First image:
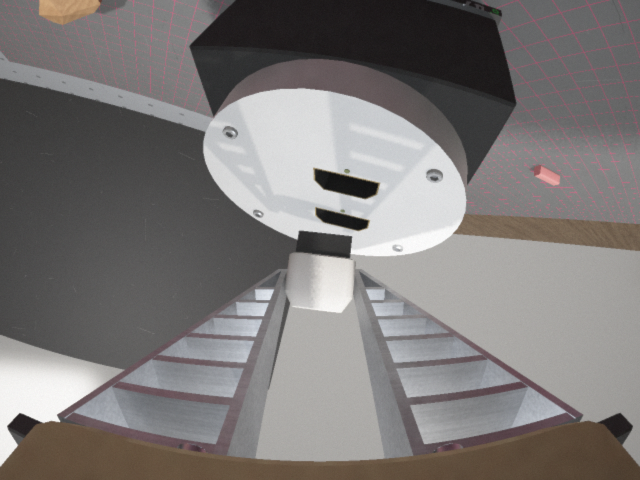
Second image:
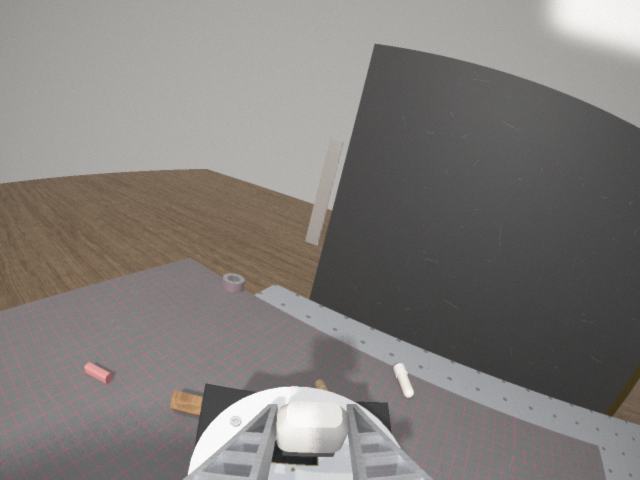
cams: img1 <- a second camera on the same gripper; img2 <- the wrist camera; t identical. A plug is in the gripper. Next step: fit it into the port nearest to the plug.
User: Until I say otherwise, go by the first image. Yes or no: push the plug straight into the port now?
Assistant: No. Swing the plug's rear end 9° left and 9° toward the camera, pivoting on its leading end. Move the plug 0.0047 m right and 0.0022 m toward the camera. Then guide it straight in.
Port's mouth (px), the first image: (341, 220)
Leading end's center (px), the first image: (325, 236)
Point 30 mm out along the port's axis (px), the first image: (323, 284)
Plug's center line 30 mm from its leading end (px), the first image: (317, 306)
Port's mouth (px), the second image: (293, 452)
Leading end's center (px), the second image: (307, 445)
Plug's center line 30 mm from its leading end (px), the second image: (314, 415)
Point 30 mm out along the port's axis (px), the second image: (307, 437)
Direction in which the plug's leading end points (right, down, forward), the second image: [-0.11, 0.85, 0.51]
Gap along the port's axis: 0.0086 m
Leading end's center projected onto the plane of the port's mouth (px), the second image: (303, 449)
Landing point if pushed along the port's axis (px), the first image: (330, 219)
